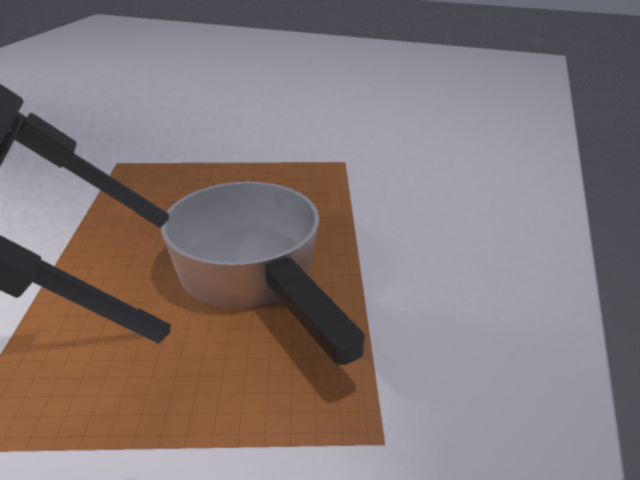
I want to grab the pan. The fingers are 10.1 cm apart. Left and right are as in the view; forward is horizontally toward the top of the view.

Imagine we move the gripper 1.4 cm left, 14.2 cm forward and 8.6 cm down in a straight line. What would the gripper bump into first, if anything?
The pan
